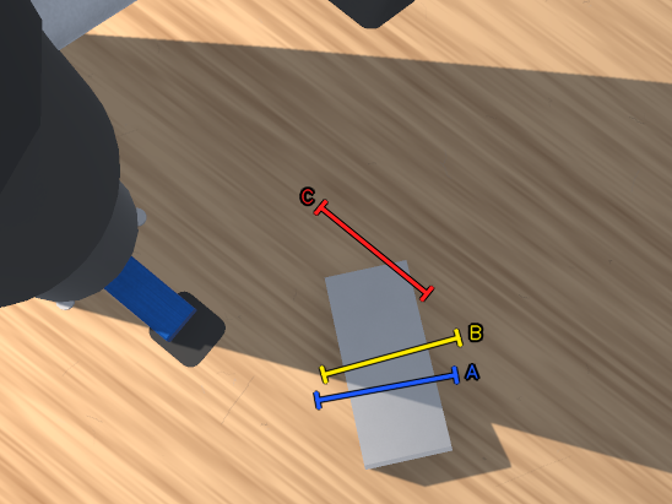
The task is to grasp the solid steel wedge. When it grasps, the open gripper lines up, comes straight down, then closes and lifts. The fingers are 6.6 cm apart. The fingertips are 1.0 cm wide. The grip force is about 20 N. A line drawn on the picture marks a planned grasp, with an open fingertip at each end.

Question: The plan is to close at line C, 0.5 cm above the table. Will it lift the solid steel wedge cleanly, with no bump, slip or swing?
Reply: No.
